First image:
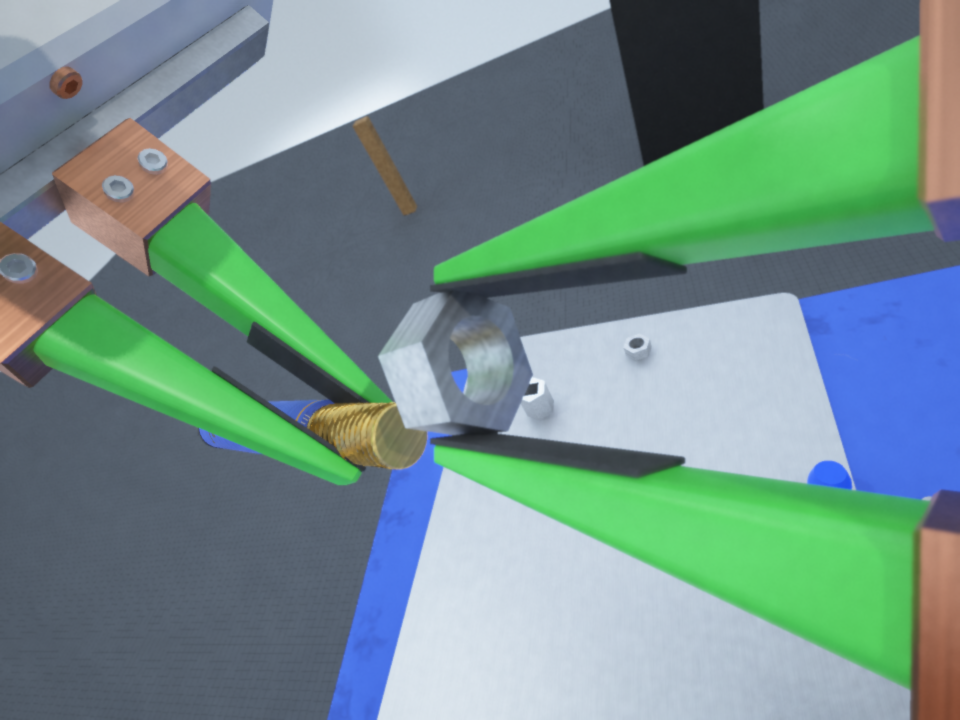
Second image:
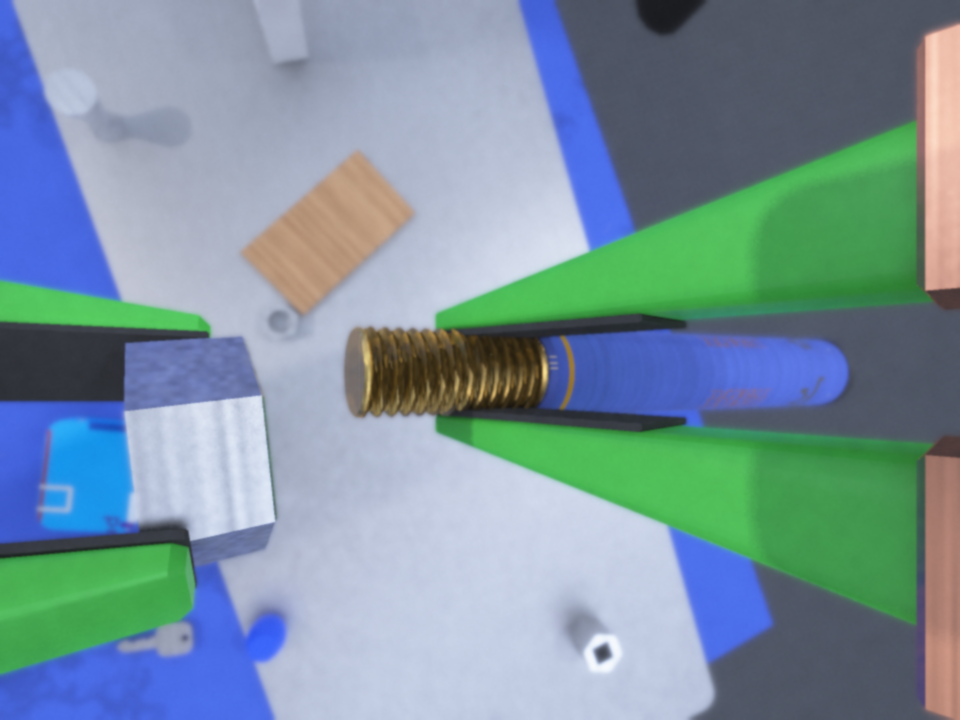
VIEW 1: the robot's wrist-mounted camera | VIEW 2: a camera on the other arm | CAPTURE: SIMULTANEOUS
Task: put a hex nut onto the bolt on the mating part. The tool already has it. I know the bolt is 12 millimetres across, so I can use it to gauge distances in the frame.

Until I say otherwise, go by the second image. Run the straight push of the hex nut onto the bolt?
No. Swing the hex nut's back end 6 degrees up in the image and 2 degrees away from the camera, pivoting on its leading end. Move the hex nut 8 mm up in the image and 7 mm away from the camera. Then push it straight on.
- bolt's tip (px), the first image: [402, 436]
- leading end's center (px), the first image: [437, 371]
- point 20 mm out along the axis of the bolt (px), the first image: [481, 440]
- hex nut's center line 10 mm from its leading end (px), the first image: [481, 360]
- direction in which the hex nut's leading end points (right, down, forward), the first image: [-0.69, 0.16, 0.70]
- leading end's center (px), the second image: [257, 443]
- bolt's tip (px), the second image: [353, 372]
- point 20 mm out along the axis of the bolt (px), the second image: [169, 372]
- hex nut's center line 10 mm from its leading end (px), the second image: [142, 461]
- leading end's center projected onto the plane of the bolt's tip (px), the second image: [369, 437]
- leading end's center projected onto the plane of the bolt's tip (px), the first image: [394, 375]

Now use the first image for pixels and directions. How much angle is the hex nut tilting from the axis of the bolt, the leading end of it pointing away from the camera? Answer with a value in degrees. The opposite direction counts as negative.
-1
